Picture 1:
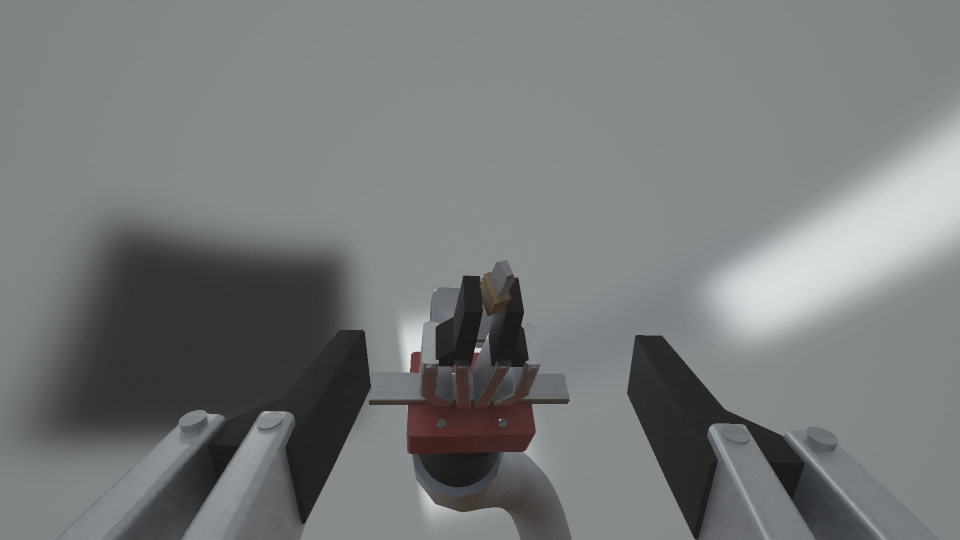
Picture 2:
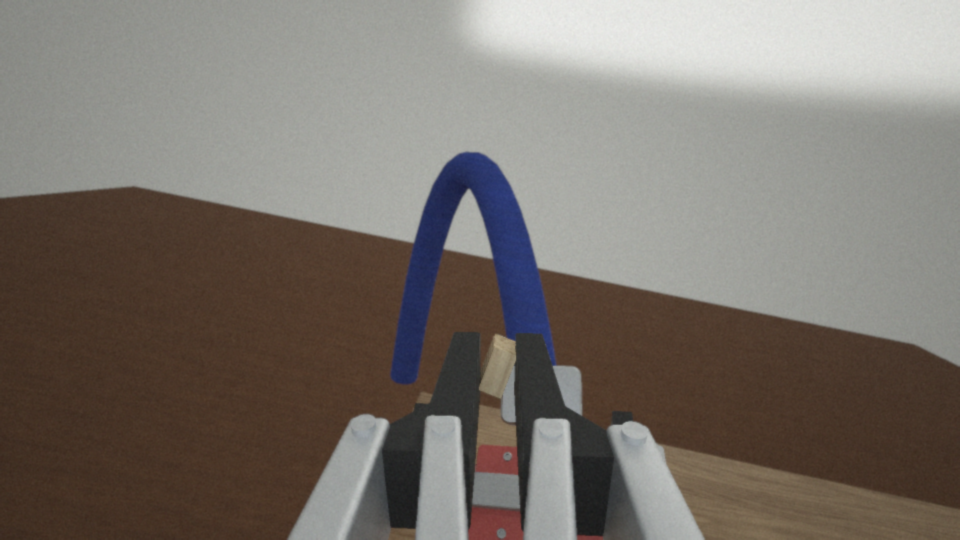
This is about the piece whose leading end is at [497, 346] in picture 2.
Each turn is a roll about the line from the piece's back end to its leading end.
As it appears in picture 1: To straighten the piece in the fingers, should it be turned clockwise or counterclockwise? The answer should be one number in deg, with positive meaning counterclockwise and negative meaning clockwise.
-20.1
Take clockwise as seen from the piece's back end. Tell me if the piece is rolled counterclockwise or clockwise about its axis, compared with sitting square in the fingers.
clockwise
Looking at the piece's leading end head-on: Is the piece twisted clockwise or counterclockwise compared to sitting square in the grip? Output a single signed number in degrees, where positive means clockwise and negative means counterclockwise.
-20.1
